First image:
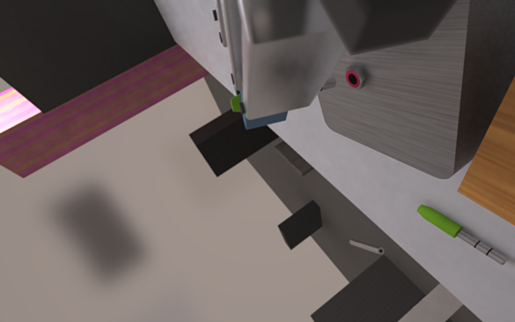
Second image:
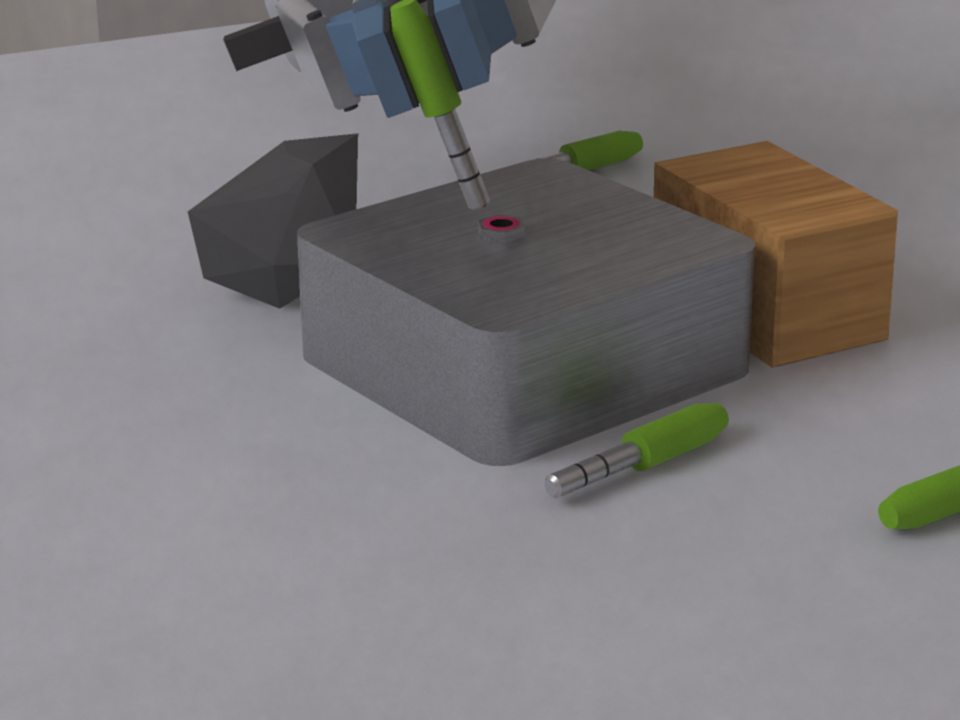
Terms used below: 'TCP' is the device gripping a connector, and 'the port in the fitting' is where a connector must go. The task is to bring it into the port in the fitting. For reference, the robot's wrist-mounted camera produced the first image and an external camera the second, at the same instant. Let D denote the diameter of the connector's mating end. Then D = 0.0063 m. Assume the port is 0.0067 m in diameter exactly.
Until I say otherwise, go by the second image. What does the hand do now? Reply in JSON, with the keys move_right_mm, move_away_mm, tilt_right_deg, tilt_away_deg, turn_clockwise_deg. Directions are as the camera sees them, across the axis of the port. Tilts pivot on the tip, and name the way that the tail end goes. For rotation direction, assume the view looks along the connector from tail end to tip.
{"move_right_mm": 5.8, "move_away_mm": 3.9, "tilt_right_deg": 19, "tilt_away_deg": -3, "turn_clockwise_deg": 0}
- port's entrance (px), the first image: (352, 79)
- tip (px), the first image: (334, 82)
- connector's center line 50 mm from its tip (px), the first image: (251, 100)
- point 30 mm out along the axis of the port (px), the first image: (310, 106)
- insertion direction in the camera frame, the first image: [0.82, -0.54, 0.17]
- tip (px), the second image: (480, 206)
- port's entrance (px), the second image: (501, 223)
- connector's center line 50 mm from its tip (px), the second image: (417, 41)
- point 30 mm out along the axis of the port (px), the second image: (500, 122)
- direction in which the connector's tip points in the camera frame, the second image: [0.34, 0.87, 0.36]
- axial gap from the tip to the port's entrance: 7 mm
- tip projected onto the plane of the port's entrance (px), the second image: (480, 228)
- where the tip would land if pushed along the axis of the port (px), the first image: (343, 76)
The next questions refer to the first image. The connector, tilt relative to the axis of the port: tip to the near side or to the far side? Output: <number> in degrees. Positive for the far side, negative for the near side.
-5
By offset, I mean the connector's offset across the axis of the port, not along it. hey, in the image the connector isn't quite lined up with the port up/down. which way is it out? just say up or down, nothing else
up
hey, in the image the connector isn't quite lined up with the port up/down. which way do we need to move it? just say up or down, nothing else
down
